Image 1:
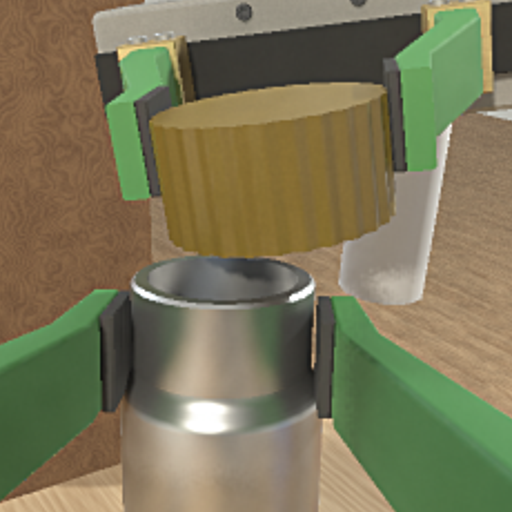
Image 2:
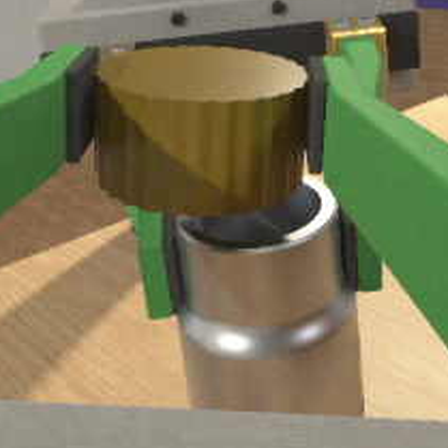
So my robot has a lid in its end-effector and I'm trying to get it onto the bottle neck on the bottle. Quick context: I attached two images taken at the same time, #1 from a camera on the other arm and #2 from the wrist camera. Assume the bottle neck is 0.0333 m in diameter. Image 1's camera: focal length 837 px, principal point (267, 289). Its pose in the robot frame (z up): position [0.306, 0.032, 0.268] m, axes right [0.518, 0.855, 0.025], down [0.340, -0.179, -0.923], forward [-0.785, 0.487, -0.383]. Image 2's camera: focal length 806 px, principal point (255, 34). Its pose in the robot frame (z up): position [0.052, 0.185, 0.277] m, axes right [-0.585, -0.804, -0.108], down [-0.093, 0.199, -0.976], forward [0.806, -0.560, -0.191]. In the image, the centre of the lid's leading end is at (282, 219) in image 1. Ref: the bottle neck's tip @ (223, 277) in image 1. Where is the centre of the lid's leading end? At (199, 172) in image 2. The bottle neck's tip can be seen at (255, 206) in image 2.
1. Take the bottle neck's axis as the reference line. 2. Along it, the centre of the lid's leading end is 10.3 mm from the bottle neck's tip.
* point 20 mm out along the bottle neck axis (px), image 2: (245, 116)
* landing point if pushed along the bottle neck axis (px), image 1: (280, 274)
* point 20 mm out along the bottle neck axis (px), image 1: (224, 166)
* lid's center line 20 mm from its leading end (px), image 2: (202, 74)
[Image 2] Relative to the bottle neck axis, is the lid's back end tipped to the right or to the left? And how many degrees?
right, 9 deg
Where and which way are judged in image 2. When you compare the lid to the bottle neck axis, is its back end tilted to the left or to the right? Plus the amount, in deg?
right, 9 deg
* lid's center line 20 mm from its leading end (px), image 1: (268, 108)
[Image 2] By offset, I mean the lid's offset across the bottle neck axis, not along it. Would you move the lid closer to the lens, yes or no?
No
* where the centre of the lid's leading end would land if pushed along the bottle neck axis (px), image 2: (205, 218)
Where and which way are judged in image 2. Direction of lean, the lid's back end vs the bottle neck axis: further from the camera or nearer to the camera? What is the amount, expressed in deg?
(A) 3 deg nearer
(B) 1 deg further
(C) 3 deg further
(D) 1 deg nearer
C
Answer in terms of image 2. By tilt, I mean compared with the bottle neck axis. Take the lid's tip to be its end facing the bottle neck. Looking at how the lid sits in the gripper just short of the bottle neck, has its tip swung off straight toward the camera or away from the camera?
Its tip has swung 3° toward the camera.
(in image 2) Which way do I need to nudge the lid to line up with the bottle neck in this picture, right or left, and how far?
Right, 10.4 mm
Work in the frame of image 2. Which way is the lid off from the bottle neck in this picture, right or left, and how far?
Left, 10.4 mm
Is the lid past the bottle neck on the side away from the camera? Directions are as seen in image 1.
Yes
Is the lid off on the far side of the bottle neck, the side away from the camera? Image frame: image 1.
Yes
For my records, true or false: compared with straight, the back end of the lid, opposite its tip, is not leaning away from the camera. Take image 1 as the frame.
True
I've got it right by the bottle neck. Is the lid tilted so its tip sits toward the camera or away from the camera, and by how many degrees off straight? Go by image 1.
Tip away from the camera, 3°
